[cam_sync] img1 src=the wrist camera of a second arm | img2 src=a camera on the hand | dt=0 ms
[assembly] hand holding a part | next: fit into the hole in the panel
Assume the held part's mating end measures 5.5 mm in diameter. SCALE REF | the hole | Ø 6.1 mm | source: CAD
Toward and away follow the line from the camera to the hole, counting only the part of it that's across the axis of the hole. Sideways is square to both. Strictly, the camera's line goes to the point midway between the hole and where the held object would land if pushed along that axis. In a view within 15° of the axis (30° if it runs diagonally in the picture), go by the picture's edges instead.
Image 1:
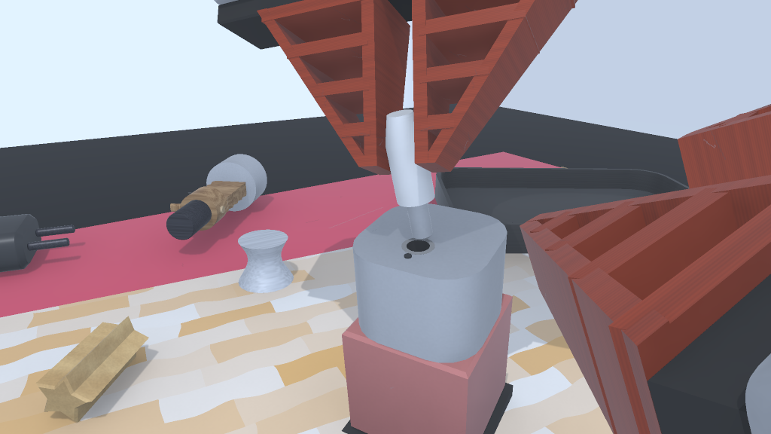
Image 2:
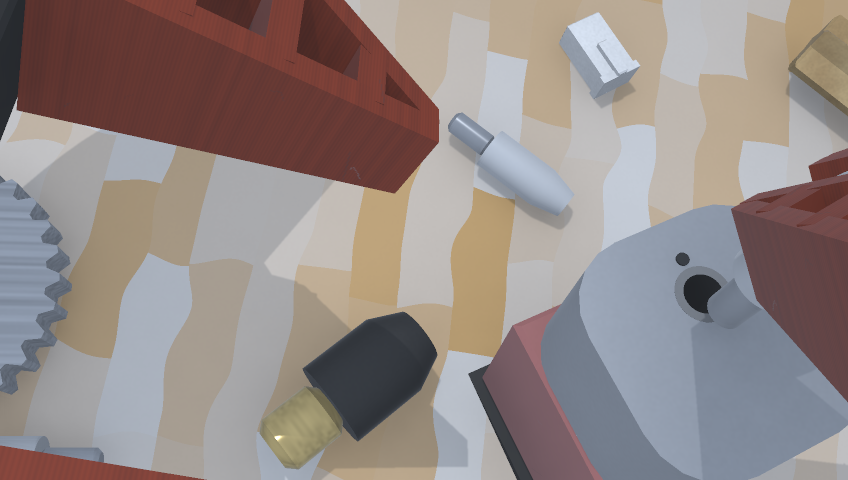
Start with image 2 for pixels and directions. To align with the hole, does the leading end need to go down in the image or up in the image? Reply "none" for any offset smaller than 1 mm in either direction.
up
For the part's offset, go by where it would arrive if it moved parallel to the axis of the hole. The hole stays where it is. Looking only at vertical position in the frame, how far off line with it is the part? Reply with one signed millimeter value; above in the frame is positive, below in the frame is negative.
-3.7 mm
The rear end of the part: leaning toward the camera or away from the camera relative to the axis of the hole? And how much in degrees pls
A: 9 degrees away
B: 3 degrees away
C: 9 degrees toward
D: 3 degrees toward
A
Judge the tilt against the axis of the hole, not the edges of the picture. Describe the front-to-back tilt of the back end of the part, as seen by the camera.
Leaning away from the camera
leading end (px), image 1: (423, 236)
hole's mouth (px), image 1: (418, 245)
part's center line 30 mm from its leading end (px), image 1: (402, 127)
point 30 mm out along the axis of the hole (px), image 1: (416, 134)
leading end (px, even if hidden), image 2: (722, 313)
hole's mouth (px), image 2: (703, 293)
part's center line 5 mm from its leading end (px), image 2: (741, 298)
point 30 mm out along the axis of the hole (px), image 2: (815, 197)
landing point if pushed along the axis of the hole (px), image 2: (719, 315)
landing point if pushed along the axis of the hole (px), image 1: (423, 239)
